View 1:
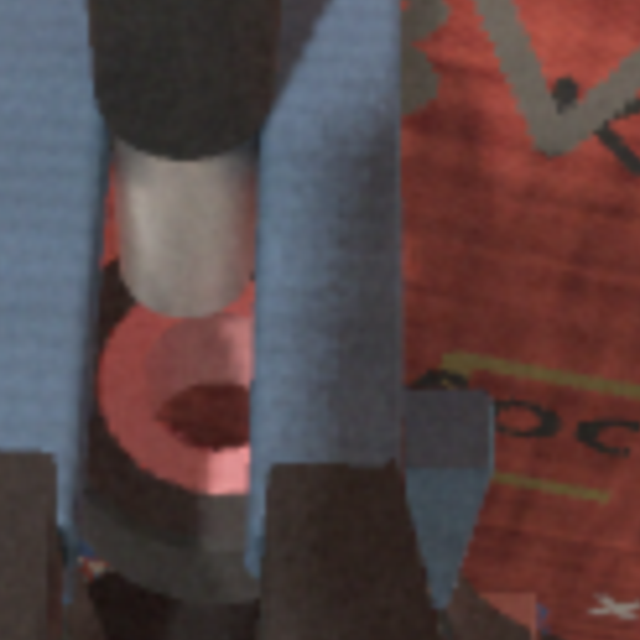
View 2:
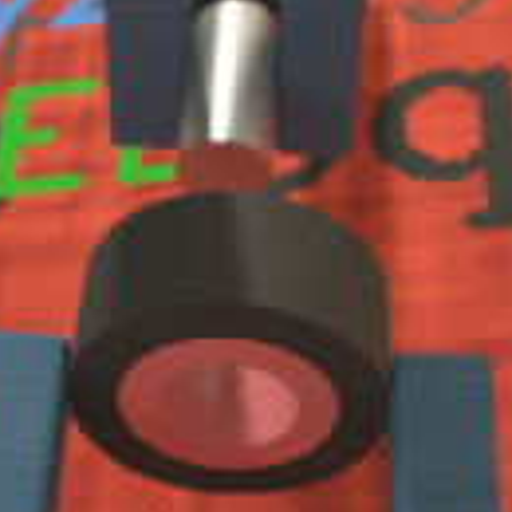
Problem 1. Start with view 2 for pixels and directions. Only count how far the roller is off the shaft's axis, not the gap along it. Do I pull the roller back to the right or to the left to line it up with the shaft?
left
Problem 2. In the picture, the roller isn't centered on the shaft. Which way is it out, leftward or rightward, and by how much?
Rightward, 2.2 mm
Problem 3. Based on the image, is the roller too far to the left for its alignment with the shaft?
No
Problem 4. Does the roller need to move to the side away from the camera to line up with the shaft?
Yes
